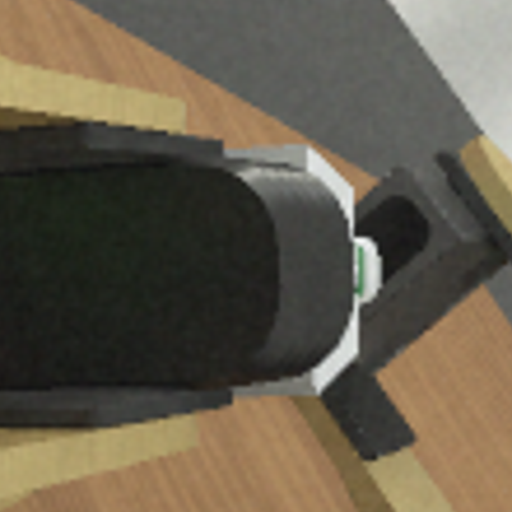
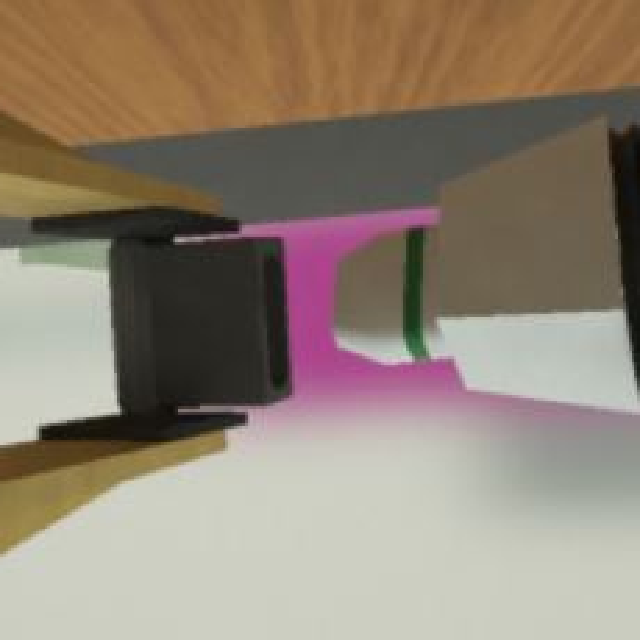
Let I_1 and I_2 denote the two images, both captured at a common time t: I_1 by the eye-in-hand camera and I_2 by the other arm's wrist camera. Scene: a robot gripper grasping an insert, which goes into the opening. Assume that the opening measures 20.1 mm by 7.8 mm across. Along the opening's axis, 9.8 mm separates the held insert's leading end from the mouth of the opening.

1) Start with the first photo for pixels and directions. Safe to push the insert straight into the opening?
No. Swing the insert's tail end 3.2° up in the image and 3.3° toward the camera, pivoting on its tip. Turn it 38.1° counterclockwise, as seen from its tail end. Shift the insert 2 mm up in the image and 1 mm toward the camera. Then guide it straight in.
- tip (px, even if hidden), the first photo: [318, 272]
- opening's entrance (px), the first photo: [357, 264]
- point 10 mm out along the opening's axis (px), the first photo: [330, 260]
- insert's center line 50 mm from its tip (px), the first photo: [104, 276]
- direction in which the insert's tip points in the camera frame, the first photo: [0.45, 0.01, 0.89]
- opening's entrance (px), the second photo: [275, 319]
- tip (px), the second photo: [339, 302]
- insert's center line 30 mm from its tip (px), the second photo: [558, 273]
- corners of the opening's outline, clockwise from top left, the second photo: [261, 250], [280, 250], [289, 385], [270, 391]
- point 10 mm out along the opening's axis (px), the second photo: [341, 316]
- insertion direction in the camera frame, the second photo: [-0.92, 0.05, 0.40]
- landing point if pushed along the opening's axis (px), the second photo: [274, 305]
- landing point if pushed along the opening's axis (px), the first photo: [344, 275]

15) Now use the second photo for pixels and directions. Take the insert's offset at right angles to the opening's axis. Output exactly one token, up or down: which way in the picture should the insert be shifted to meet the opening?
down

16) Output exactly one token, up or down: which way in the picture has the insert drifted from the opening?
up
